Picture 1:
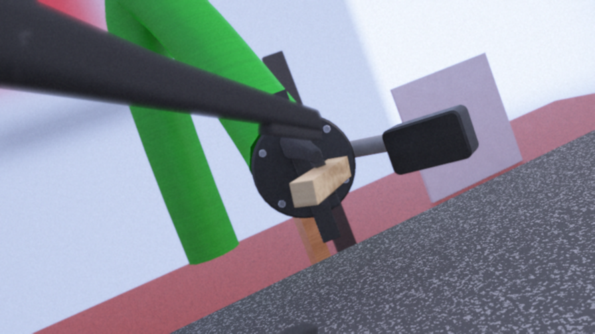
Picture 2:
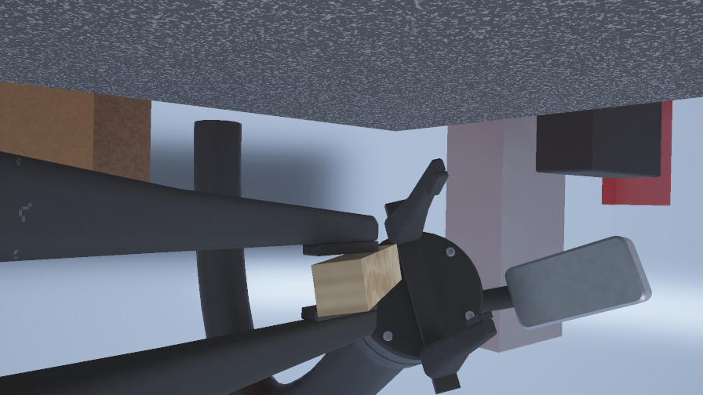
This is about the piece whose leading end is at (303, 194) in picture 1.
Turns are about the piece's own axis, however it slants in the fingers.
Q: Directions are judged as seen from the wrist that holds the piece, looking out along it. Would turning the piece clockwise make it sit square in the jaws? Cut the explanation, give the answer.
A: Yes
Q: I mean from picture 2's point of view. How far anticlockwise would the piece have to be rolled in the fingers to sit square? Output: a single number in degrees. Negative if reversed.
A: -9
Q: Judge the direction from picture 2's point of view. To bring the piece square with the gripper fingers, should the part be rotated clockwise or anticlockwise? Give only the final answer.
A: Clockwise
